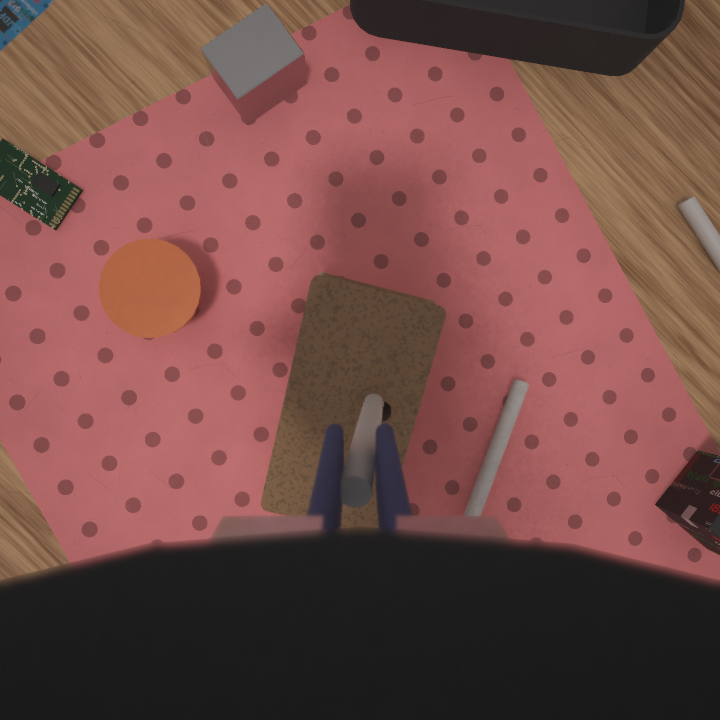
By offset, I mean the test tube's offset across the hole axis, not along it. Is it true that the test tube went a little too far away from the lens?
No
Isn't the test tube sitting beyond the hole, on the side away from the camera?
No
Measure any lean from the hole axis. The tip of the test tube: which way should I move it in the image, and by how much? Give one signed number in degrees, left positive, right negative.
5°
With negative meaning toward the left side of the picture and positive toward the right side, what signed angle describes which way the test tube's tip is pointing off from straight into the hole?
+5°
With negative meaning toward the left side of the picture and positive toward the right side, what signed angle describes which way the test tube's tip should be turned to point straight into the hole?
-5°
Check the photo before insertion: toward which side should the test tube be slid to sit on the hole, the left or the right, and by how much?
The right, 2 mm
